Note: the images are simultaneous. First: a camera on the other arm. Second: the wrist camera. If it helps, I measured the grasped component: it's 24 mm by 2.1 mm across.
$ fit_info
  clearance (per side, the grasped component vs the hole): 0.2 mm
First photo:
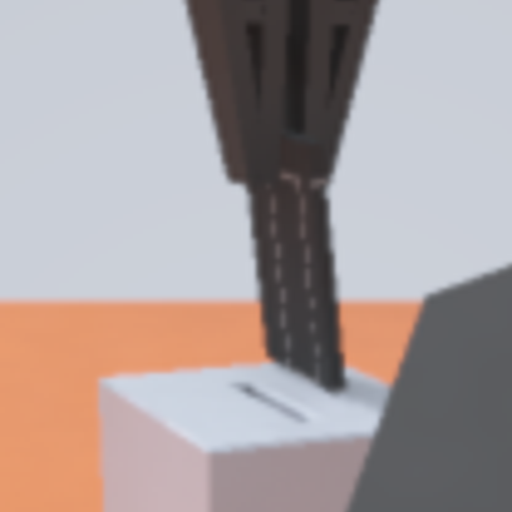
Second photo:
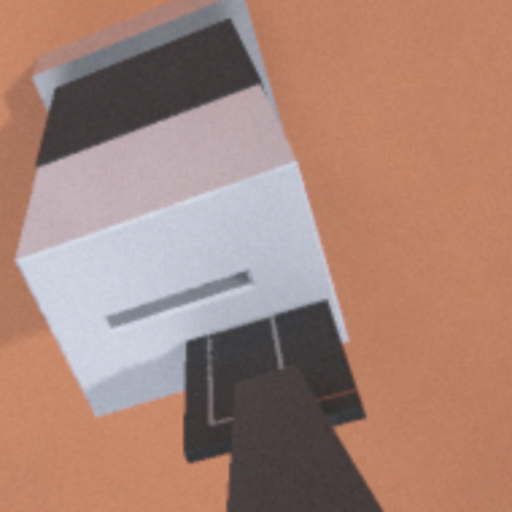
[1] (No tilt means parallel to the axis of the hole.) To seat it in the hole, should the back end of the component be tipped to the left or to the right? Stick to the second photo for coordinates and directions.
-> right

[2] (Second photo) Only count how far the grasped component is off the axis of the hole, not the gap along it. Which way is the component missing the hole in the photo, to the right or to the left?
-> It's missing it to the right.

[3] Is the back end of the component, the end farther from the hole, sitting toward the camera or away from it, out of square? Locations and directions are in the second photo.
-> Toward the camera

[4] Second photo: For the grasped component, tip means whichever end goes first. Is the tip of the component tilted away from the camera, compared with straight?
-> Yes

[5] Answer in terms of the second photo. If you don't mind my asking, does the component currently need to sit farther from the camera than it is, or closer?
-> closer

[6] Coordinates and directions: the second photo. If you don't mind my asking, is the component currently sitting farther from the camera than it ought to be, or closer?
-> farther
